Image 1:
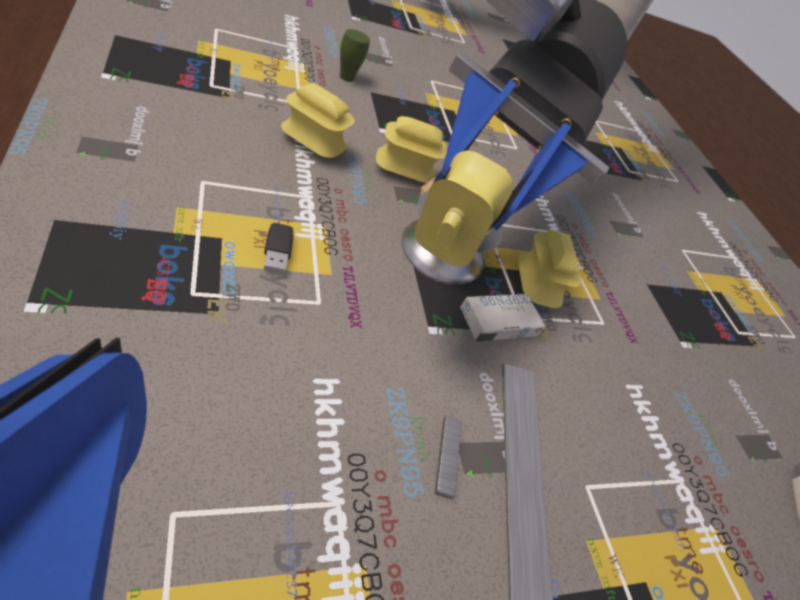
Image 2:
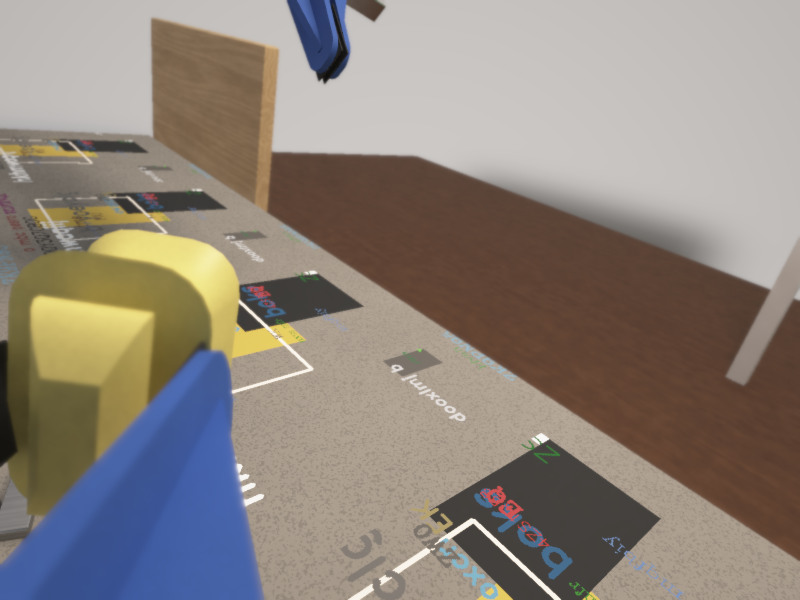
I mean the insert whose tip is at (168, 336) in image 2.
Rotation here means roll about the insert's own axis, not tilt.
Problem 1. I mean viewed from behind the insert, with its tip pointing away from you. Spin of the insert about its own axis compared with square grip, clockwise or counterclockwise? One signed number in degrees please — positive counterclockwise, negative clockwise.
-10.6
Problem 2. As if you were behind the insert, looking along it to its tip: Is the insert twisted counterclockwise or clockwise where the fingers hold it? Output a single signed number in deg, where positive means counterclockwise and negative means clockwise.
-10.6
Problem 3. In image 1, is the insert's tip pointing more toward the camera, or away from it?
toward
